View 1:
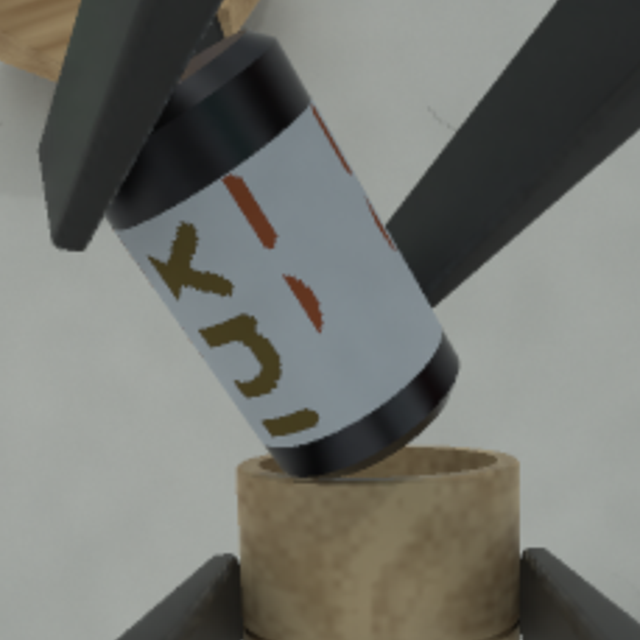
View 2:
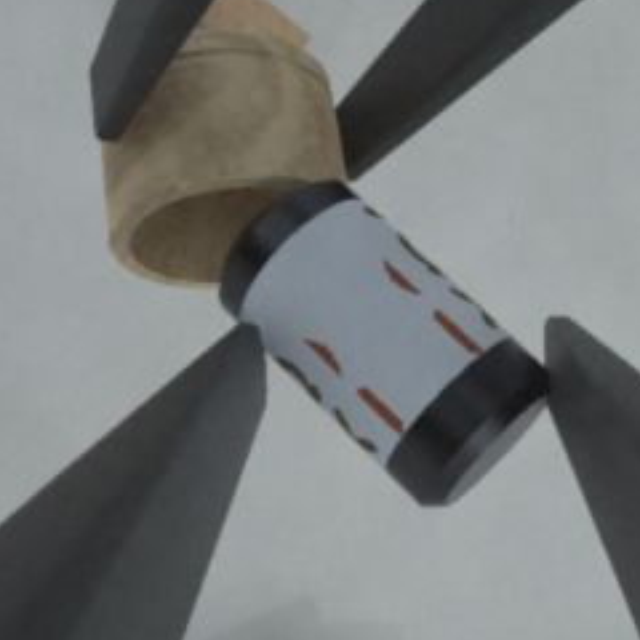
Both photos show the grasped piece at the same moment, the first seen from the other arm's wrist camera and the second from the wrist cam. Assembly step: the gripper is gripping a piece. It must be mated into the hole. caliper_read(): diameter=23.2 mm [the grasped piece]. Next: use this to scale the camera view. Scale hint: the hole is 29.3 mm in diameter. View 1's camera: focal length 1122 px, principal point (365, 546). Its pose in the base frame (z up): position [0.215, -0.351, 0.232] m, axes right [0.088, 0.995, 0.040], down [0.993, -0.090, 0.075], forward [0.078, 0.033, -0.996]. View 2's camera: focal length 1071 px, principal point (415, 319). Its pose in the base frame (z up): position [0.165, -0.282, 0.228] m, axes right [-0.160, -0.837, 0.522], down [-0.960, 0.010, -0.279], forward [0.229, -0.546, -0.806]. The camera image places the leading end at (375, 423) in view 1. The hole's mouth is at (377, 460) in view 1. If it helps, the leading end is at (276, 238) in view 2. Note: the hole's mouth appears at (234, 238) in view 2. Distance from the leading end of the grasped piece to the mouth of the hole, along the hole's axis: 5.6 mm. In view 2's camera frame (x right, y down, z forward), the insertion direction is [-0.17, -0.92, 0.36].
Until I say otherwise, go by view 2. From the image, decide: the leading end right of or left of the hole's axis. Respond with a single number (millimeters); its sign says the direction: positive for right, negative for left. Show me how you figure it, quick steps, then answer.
Leading end at (276, 238), hole at (234, 238)
Gap along the axis ≈ 5.6 mm
Pushed straight in, it lands at (270, 201)
Its miss has a component of 41.3 px right
Scale that way ≈ 7.25 px/mm
Offset = 41.3 / 7.25 = 5.7 mm
=> 5.7
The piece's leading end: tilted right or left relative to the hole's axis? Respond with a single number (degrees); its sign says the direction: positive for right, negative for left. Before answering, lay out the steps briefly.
Leading end at (276, 238)
30 mm back along its center line: (435, 391)
If it were straight, that would be at (307, 454)
The difference has a component of 136.5 px right
At about 7.99 px/mm, that's 136.5 / 7.99 = 17.1 mm
Its rear end leans asin(17.1 / 30) = 35° that way, so its leading end points left
=> -35
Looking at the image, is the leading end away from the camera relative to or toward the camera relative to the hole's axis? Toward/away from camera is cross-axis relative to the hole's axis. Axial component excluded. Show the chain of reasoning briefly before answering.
View 2: leading end at (276, 238), hole at (234, 238)
View 1: leading end at (375, 423), hole at (377, 460)
Let g be the gap along the axis, d the offset away from view 2's camera, and s the offset to the right in view 2
s ≈ 5.7 mm
In view 2 it looks 0.5 mm out along the axis: 0.89 g + 0.45 d - 0.01 s = 0.5
In view 1 it looks -0.2 mm across the axis (right is positive): -0.49 d - 0.87 s = -0.2
Solving: g = 5.5 mm, d = -9.7 mm
=> Toward
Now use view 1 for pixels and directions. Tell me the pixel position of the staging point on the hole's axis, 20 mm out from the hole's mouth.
(374, 293)
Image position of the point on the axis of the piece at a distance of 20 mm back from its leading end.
(279, 272)
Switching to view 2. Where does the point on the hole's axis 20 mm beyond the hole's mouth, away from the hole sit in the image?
(250, 369)
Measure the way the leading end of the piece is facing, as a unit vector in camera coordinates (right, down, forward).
[-0.70, -0.66, 0.25]
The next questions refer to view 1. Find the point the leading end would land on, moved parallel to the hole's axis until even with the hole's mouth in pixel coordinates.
(376, 473)
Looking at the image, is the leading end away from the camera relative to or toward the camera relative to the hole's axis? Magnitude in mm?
11.4 mm toward
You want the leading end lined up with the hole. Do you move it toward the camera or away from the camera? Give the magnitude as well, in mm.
11.4 mm away
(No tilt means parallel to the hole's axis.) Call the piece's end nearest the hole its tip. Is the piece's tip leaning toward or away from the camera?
It's leaning away from the camera.
